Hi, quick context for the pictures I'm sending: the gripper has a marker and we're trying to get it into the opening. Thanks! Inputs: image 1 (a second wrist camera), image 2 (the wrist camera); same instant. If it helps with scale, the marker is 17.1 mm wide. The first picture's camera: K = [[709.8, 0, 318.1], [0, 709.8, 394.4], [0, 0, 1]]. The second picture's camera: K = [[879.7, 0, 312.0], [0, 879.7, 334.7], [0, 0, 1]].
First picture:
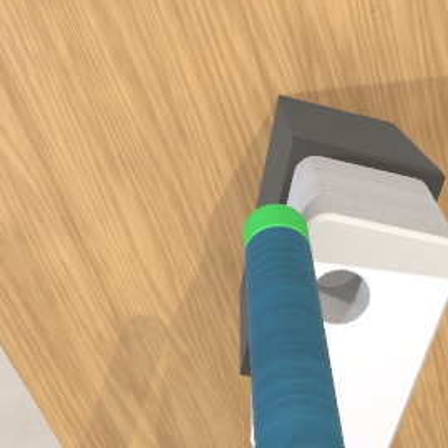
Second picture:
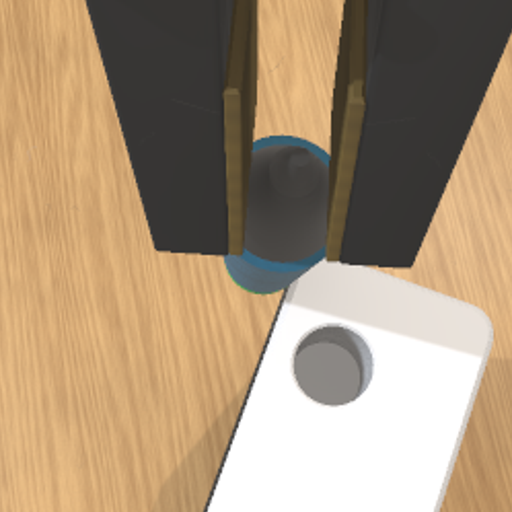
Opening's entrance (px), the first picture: (339, 299)
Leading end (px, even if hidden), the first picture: (275, 230)
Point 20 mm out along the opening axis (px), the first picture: (347, 335)
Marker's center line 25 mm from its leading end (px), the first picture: (281, 287)
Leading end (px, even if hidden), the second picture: (263, 255)
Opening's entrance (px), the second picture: (333, 365)
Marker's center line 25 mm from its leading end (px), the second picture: (266, 245)
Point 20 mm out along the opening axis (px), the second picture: (343, 352)
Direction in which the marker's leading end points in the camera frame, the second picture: [-0.09, -0.01, 1.00]
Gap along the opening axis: 2.2 mm
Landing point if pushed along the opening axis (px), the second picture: (262, 258)
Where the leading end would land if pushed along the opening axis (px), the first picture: (275, 227)

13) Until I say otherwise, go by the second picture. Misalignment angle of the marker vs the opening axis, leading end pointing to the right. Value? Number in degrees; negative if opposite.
-1

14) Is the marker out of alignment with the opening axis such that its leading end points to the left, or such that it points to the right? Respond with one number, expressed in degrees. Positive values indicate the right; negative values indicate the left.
-1

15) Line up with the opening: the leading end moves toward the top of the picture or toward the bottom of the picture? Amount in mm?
23.8 mm down

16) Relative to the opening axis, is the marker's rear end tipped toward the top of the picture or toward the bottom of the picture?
Down

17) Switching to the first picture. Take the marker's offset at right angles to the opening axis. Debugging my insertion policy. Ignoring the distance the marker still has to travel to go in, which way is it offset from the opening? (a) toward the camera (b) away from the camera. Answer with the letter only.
a

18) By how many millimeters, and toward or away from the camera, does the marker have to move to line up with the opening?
24.3 mm away from the camera.
